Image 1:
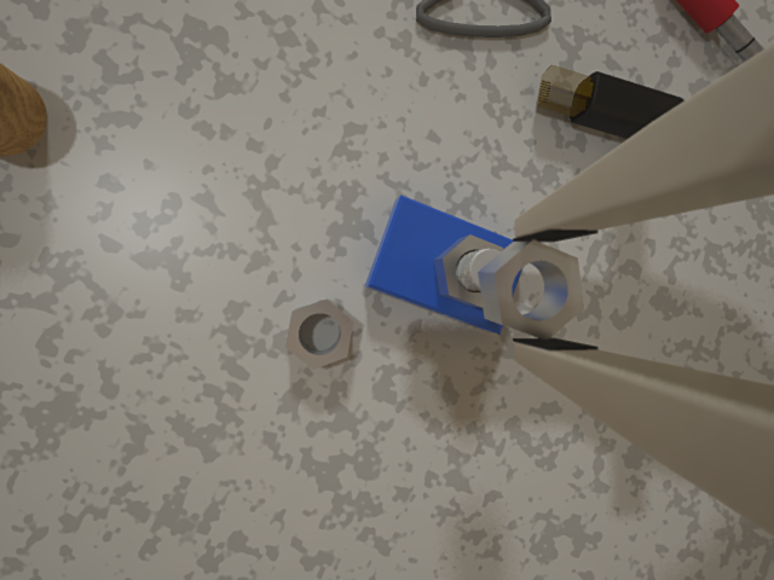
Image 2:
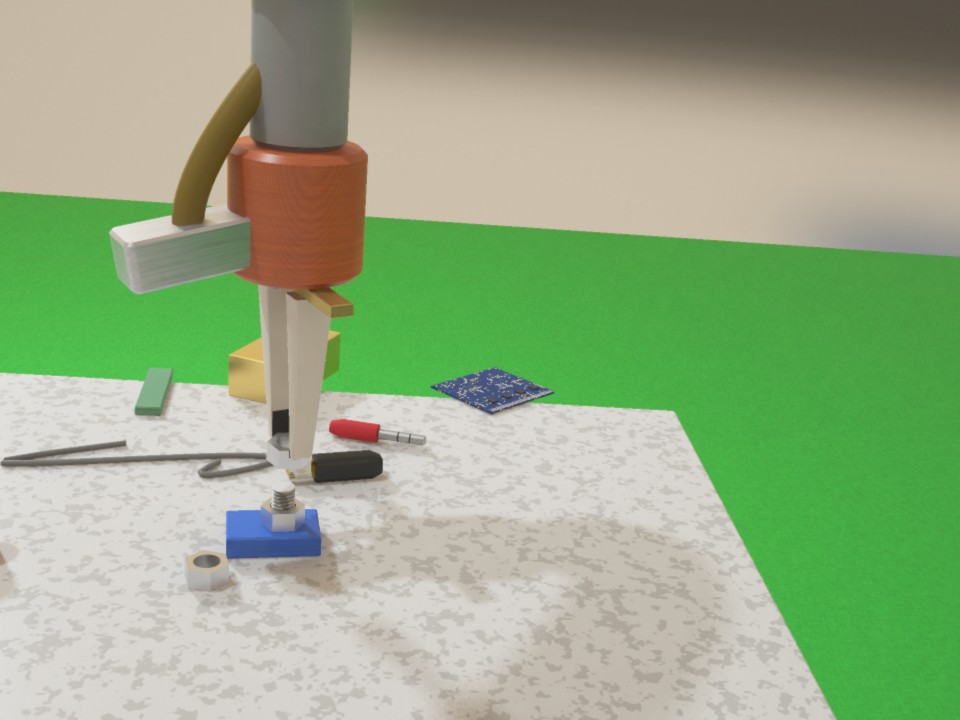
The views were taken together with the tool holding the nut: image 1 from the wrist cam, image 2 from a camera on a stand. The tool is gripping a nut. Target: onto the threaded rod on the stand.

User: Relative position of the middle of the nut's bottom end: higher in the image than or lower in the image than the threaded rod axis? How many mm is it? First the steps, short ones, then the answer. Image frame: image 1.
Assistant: Leading end at [518, 288], threaded rod at [490, 269]
Gap along the axis ≈ 16.6 mm
Pushed straight on, it lands at [491, 288]
Its miss has a component of 19.0 px toward the bottom of the picture
Scale that way ≈ 3.63 px/mm
Offset = 19.0 / 3.63 = 5.2 mm
Final answer: 5.2 mm lower
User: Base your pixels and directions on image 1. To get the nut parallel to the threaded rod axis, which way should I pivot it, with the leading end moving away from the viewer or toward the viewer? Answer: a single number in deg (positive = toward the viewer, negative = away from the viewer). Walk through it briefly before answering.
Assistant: If it were straight, the nut would be seen about 26° from end-on
It's seen about 26° from end-on
Its tail end leans 26 - 26 = 0°
Final answer: 0
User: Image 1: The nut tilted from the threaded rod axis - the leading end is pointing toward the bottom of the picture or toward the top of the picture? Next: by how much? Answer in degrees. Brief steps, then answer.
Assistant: Leading end at [518, 288]
10 mm back along its center line: [539, 290]
If it were straight, that would be at [540, 287]
The difference has a component of 2.8 px toward the bottom of the picture
At about 4.65 px/mm, that's 2.8 / 4.65 = 0.6 mm
Its tail end leans asin(0.6 / 10) = 3° that way, so its leading end points toward the top of the picture
Final answer: 3 deg up
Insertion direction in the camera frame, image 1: [-0.16, 0.00, 0.99]
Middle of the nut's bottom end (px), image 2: [289, 460]
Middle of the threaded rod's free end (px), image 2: [283, 486]
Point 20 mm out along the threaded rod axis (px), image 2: [284, 449]
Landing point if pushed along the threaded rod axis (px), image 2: [288, 490]
